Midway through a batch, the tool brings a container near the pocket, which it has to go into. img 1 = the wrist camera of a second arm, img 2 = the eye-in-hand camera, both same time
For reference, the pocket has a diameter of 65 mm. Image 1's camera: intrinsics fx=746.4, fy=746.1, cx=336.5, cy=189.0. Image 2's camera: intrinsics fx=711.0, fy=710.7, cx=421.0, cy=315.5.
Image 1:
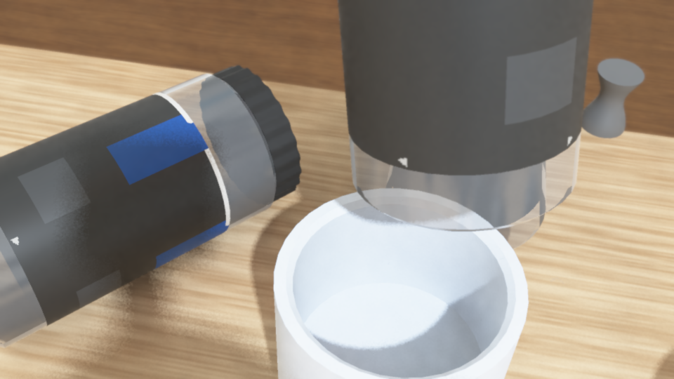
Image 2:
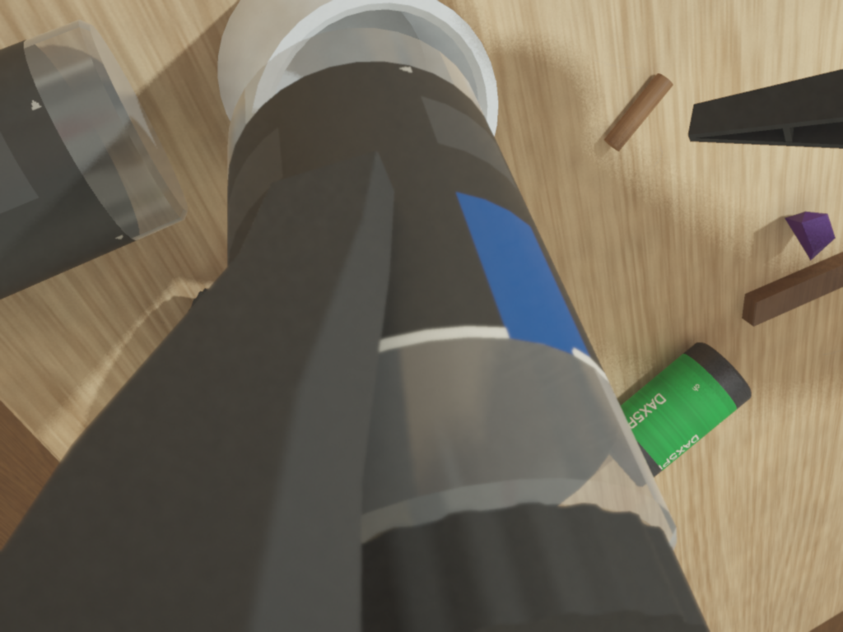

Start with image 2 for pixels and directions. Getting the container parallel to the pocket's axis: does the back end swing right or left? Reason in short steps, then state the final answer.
Leading end at x=358, y=147
50 mm back along its center line: x=389, y=288
If it were straight, that would be at x=437, y=235
The difference has a component of 45.1 px left
At about 4.9 px/mm, that's 45.1 / 4.9 = 9.2 mm
Its back end leans asin(9.2 / 50) = 11° that way, so its leading end points right
Answer: Right
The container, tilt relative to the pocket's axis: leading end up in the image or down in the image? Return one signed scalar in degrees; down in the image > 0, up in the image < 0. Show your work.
Leading end at x=358, y=147
50 mm back along its center line: x=389, y=288
If it were straight, that would be at x=437, y=235
The difference has a component of 49.2 px down in the image
At about 4.51 px/mm, that's 49.2 / 4.51 = 10.9 mm
Its back end leans asin(10.9 / 50) = 13° that way, so its leading end points up in the image
Answer: -13
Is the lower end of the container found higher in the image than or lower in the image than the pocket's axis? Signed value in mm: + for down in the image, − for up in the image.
-8.0
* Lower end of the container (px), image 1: x=461, y=174
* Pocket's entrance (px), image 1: x=400, y=278
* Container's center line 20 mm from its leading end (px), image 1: x=462, y=109
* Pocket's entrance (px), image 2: x=381, y=129
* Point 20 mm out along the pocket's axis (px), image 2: x=406, y=152
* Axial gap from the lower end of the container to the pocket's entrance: 32.7 mm
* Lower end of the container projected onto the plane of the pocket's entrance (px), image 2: x=322, y=109
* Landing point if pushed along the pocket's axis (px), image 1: x=446, y=249
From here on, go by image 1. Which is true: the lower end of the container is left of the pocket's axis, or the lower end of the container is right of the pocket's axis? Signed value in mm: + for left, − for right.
-12.0
